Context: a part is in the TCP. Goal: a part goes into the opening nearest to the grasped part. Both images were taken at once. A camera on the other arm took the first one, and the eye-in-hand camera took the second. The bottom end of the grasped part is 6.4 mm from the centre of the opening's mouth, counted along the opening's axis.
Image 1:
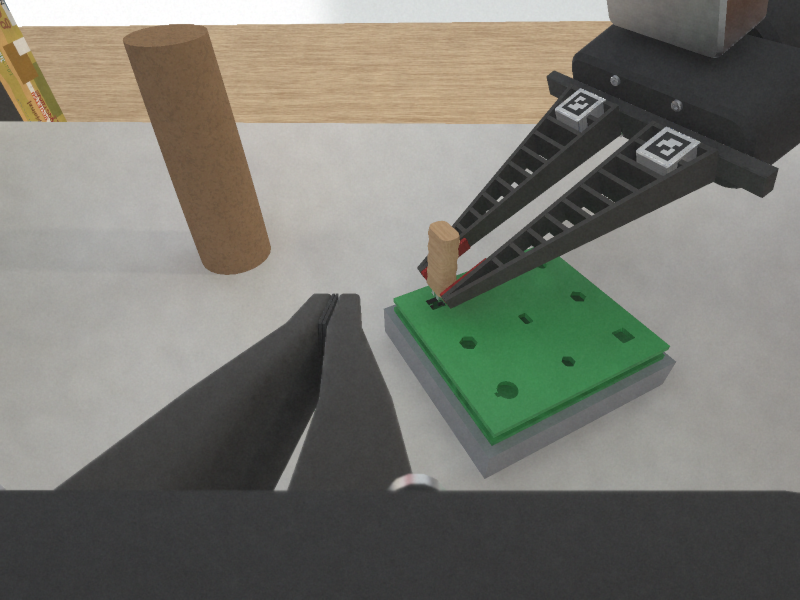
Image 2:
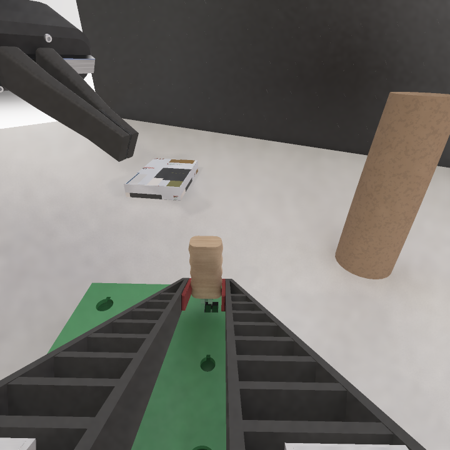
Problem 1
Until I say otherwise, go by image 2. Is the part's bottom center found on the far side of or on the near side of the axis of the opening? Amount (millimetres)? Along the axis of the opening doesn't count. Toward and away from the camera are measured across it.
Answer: near side, 0.8 mm
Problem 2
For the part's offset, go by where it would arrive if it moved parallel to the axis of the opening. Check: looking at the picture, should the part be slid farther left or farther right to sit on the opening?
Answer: Farther right
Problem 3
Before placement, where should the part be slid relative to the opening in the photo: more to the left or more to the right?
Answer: It should be slid more to the right.
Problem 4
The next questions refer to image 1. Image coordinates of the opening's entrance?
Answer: [435, 303]
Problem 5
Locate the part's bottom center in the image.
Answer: [440, 295]
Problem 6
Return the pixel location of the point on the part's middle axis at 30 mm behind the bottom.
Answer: [443, 246]
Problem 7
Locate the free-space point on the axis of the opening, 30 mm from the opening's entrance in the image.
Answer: [437, 255]
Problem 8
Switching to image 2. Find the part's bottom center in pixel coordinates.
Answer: [206, 300]
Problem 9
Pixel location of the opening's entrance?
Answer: [211, 307]
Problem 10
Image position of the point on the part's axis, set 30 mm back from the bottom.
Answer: [206, 256]
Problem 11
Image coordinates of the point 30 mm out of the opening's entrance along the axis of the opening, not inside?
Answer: [211, 265]
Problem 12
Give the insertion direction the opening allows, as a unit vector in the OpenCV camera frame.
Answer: [-0.02, 0.86, 0.51]
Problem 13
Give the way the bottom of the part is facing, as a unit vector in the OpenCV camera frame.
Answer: [-0.02, 0.86, 0.51]
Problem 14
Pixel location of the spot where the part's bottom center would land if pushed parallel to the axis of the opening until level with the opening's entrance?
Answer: [207, 308]
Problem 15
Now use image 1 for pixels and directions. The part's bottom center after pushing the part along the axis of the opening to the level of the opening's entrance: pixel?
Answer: [439, 305]
